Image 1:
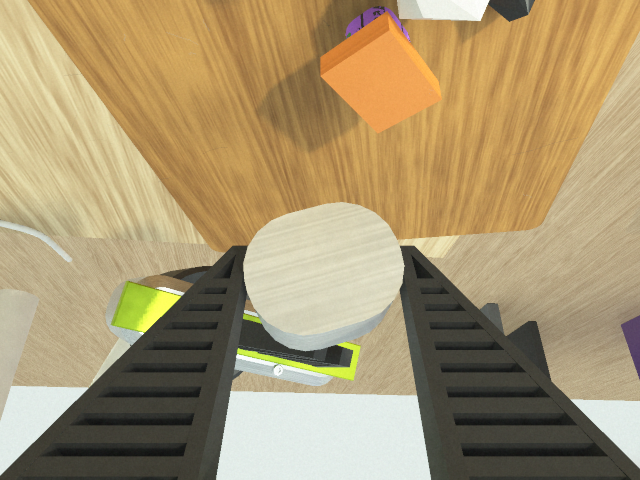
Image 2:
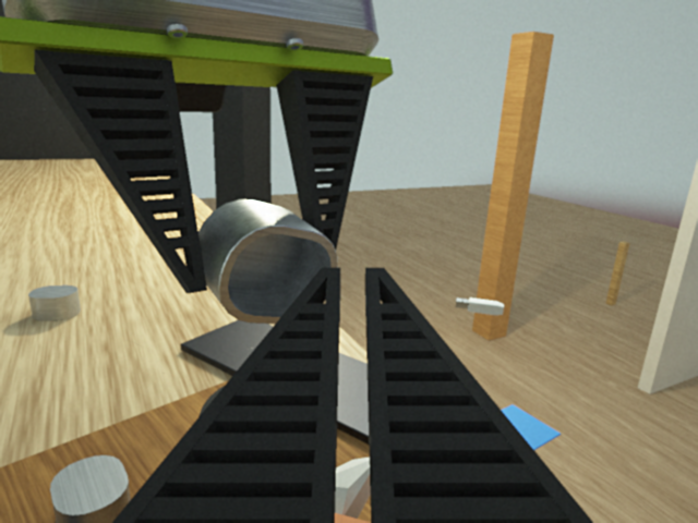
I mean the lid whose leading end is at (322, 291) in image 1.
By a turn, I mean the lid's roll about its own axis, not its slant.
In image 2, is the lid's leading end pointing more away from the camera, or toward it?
Toward

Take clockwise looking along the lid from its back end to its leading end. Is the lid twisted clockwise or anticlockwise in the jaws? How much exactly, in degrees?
17 deg anticlockwise
